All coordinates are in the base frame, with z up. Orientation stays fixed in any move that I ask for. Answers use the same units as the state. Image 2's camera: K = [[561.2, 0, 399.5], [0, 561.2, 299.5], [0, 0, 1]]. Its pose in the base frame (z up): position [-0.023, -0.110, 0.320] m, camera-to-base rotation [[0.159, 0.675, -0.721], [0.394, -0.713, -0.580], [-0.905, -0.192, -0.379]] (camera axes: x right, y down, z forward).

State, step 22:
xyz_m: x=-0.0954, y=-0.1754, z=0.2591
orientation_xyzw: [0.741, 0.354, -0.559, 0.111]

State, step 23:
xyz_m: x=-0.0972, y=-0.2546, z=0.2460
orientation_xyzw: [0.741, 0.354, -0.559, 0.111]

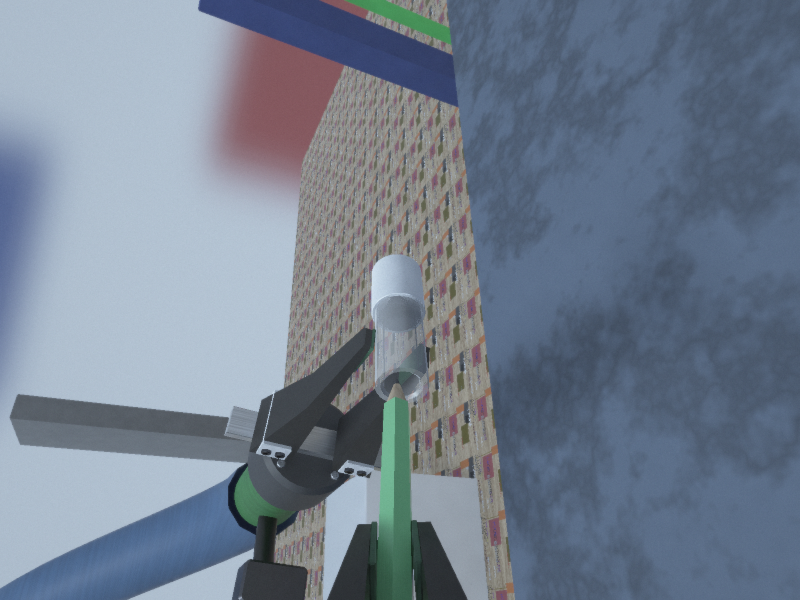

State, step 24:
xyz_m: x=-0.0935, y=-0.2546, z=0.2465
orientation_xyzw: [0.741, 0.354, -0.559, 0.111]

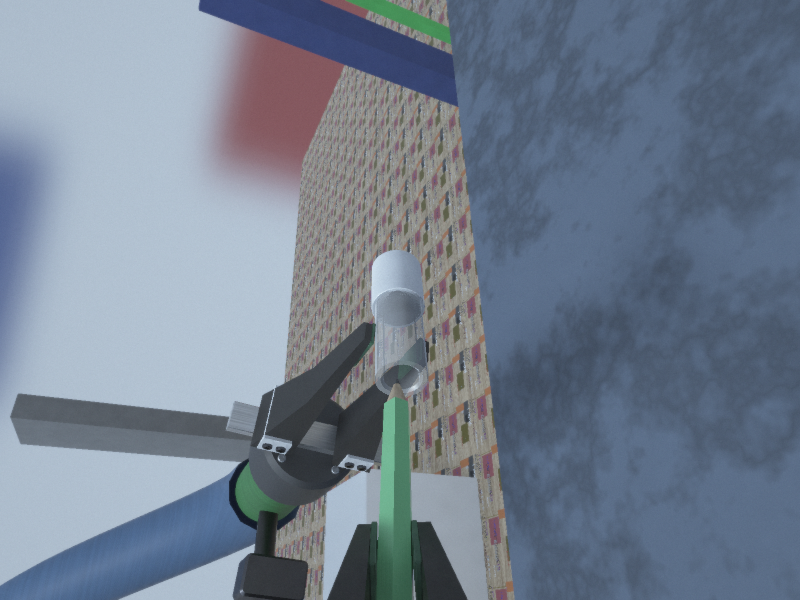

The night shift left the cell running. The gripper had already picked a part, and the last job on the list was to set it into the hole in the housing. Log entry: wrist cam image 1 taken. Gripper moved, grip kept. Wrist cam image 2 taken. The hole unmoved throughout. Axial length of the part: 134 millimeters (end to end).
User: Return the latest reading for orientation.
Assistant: [0.741, 0.354, -0.559, 0.111]
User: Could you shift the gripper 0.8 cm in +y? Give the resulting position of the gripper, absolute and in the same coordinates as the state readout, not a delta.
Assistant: x=-0.0935, y=-0.2466, z=0.2465
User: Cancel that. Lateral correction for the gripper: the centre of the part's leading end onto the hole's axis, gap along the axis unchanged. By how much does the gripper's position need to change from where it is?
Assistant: x=0.0005, y=-0.0035, z=-0.0038
